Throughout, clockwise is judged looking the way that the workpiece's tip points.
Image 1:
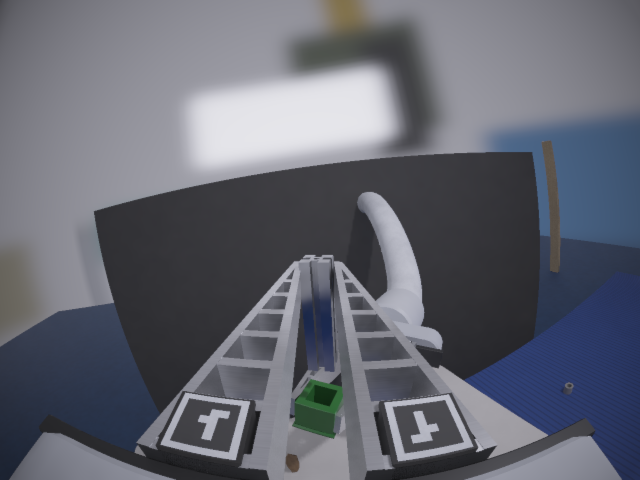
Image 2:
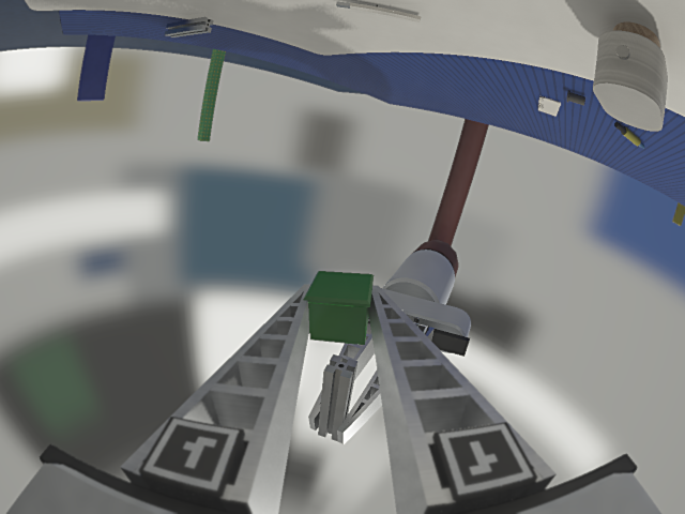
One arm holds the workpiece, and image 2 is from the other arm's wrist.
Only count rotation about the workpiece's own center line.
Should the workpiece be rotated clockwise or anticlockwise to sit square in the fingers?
anticlockwise
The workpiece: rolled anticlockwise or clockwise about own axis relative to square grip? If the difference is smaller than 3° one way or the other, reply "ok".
clockwise
